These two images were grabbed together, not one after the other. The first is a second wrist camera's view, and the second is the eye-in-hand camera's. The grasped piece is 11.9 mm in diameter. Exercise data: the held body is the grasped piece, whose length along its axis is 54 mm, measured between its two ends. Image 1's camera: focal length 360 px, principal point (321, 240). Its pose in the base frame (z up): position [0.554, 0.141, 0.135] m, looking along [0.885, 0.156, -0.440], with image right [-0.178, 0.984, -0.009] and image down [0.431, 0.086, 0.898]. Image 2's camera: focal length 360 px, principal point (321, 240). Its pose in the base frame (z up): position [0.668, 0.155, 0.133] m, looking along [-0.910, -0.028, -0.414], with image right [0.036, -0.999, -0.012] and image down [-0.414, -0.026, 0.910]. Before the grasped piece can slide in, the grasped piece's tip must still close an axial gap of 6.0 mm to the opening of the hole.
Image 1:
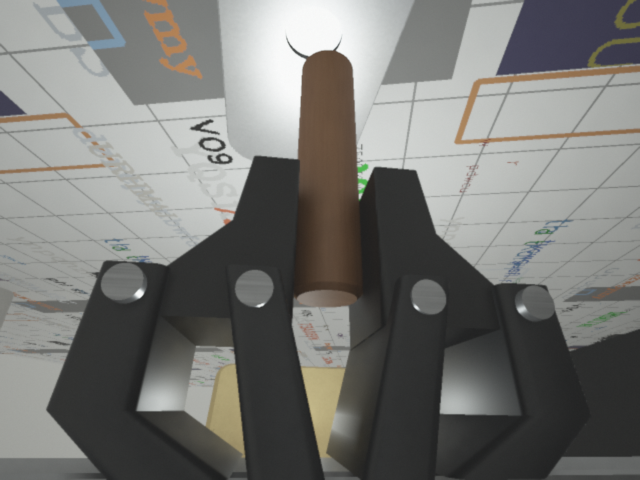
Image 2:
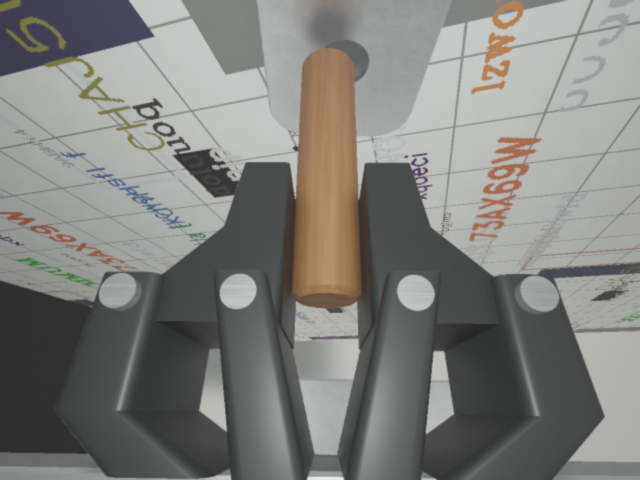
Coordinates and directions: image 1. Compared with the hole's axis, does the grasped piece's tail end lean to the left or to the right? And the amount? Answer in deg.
0°
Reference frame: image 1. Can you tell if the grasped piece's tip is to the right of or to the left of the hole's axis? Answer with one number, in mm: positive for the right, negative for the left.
+3
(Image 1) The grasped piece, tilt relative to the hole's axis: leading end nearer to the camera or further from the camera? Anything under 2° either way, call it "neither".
neither
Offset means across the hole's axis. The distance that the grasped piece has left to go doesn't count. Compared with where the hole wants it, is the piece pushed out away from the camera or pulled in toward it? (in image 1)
Pushed out
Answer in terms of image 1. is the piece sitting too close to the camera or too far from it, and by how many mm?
too far from the camera, 4 mm
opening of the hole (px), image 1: (313, 35)
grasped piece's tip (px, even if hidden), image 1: (327, 70)
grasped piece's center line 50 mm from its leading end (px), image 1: (327, 274)
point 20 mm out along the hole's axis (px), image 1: (312, 99)
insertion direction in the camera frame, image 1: [0.01, -0.90, 0.44]
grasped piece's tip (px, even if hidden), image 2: (327, 68)
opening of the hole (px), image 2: (342, 63)
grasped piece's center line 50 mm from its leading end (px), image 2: (326, 275)
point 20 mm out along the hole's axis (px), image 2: (344, 127)
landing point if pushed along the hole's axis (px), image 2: (328, 50)
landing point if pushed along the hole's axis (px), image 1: (327, 52)
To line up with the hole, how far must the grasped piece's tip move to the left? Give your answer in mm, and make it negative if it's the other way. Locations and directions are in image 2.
-4
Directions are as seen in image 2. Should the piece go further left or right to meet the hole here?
right
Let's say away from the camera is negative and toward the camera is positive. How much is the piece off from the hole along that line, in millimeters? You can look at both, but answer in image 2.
+4 mm
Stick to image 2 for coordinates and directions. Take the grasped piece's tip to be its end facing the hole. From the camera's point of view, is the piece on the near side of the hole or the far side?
The near side.
